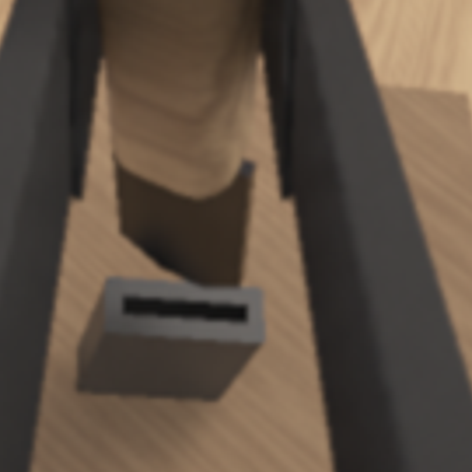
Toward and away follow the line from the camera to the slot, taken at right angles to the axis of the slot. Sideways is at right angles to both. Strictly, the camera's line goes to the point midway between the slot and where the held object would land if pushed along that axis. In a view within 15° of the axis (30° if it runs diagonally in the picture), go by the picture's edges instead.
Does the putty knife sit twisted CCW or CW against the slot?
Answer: It sits twisted 25° CW.
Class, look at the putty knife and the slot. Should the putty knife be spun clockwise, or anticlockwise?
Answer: anticlockwise
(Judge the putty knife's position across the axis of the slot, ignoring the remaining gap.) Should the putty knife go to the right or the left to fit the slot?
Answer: It should go to the right.
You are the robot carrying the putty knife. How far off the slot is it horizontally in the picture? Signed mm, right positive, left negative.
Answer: -3 mm
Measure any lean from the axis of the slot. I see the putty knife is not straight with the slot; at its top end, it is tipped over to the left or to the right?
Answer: It is tipped to the left.
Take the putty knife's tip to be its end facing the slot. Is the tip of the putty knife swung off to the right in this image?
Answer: Yes.
